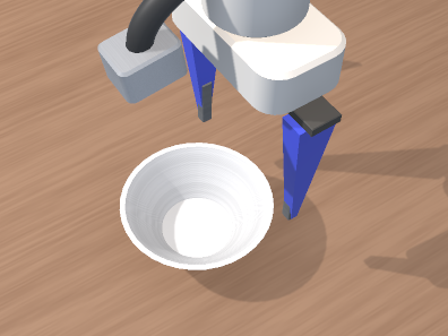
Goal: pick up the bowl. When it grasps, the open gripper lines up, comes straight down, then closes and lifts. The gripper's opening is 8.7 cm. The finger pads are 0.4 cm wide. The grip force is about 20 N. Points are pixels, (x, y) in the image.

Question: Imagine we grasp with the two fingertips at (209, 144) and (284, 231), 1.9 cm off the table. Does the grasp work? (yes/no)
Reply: no
